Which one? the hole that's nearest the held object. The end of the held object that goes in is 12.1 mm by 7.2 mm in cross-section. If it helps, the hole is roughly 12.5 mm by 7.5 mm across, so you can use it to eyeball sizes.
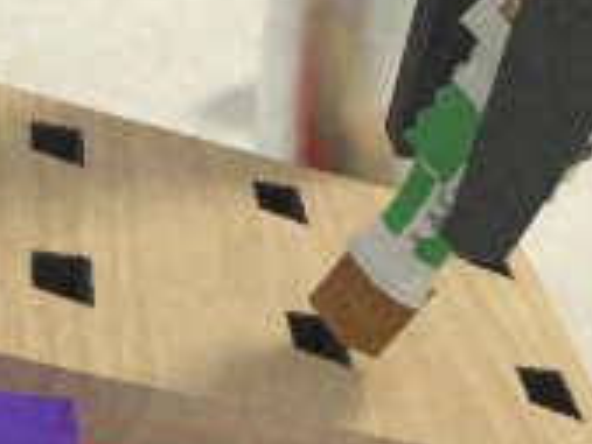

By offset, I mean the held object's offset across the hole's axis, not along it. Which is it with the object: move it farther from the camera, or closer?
Move it farther from the camera, 2 mm.
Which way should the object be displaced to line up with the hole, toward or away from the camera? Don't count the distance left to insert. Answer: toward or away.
away
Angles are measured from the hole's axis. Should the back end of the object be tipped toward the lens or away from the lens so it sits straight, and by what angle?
Toward the lens, 7°
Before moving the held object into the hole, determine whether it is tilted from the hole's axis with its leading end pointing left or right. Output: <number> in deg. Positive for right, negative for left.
-17
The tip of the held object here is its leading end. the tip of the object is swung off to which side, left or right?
left
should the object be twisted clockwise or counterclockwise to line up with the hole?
clockwise
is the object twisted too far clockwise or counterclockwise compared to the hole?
counterclockwise
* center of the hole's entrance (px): (317, 335)
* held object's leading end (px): (338, 325)
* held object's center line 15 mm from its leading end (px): (408, 244)
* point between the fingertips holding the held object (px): (437, 198)
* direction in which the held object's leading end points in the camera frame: [-0.61, 0.65, 0.46]
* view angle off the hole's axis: 63°
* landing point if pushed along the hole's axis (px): (329, 346)
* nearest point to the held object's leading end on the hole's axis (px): (326, 314)
